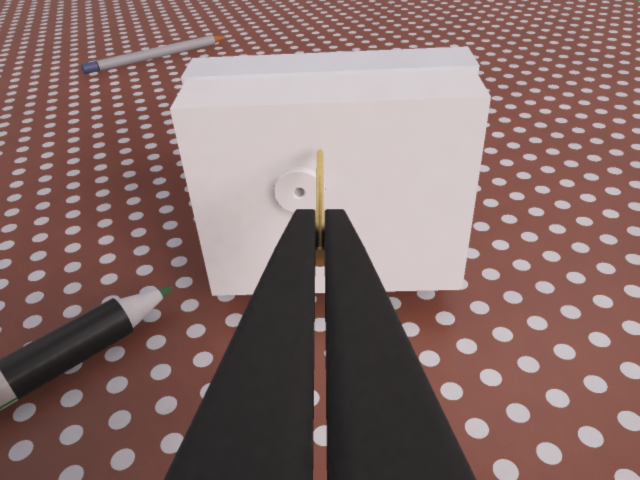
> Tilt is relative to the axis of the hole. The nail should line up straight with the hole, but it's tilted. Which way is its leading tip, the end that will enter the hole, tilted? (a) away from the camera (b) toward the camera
a
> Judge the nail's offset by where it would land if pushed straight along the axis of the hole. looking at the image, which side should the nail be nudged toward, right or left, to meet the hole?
left
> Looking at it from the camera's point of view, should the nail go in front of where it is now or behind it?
behind
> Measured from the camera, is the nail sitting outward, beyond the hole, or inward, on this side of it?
Inward
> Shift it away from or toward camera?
Away
